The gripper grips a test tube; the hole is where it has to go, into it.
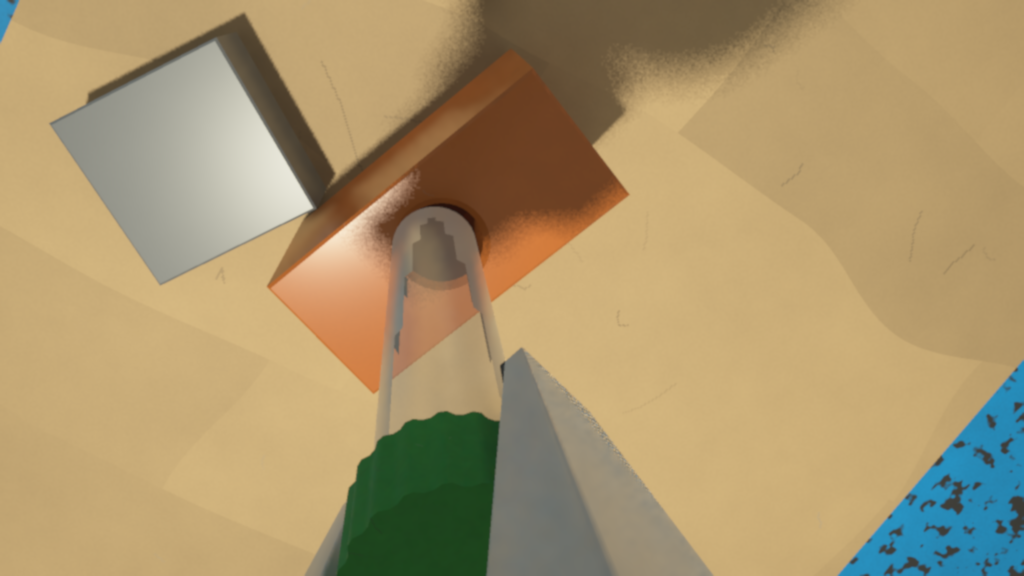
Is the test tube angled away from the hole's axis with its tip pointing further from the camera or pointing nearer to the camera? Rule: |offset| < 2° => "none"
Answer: none

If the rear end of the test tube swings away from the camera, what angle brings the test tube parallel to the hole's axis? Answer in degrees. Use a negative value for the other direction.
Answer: 1

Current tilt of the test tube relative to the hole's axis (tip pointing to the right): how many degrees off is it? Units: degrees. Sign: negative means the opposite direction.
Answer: -1

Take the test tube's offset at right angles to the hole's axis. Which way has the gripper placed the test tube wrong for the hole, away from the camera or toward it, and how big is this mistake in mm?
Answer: Toward the camera, 1.8 mm.
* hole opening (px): (442, 245)
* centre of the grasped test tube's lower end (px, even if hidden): (434, 246)
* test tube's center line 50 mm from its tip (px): (441, 338)
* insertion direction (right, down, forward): [-0.09, -0.34, 0.94]
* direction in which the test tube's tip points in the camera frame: [-0.11, -0.32, 0.94]
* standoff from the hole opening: 0.66 cm
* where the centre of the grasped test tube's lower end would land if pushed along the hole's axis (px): (434, 237)
